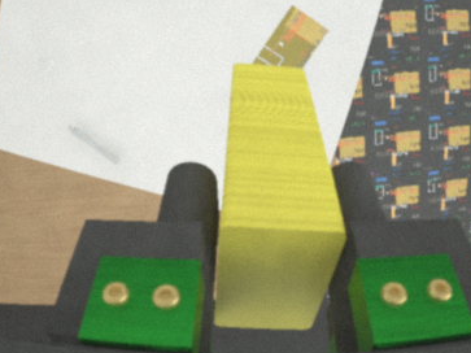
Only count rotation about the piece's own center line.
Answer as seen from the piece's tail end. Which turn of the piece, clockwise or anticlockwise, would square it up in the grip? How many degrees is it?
Anticlockwise, 5°
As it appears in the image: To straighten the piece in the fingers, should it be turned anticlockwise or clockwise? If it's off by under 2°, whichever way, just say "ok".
Anticlockwise
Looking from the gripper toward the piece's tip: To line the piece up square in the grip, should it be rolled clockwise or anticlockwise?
Anticlockwise
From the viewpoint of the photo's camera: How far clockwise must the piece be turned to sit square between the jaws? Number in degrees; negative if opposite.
-5
